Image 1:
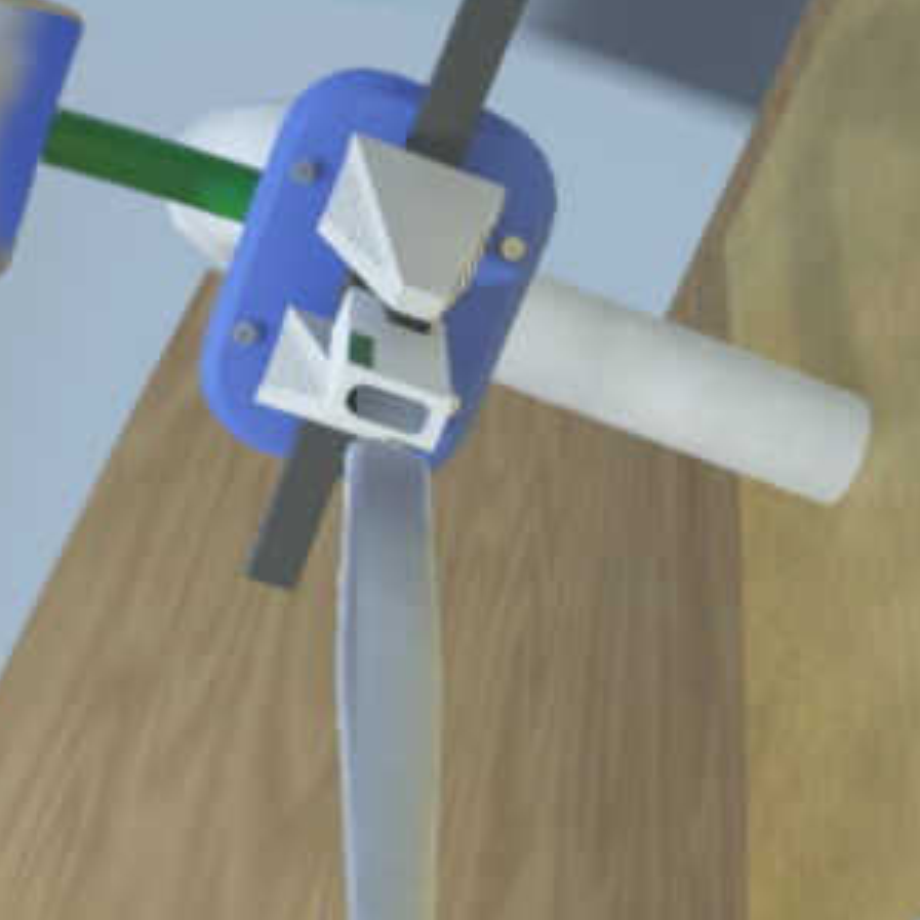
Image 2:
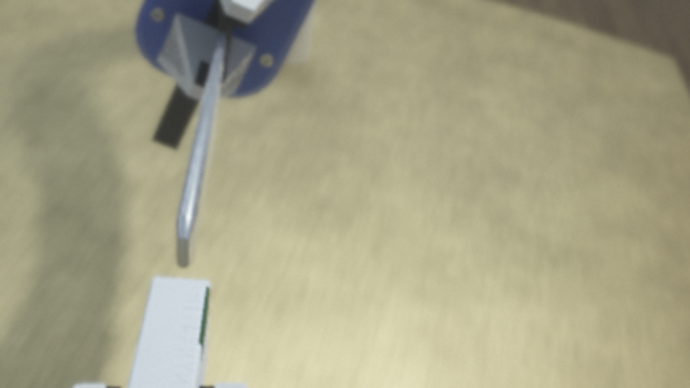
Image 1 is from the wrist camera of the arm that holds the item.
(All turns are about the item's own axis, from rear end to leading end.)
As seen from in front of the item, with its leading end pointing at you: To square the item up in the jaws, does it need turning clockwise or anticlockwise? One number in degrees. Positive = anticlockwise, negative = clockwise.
-21

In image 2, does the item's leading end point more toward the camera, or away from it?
toward

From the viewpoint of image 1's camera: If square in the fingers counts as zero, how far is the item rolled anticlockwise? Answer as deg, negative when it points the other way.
-21
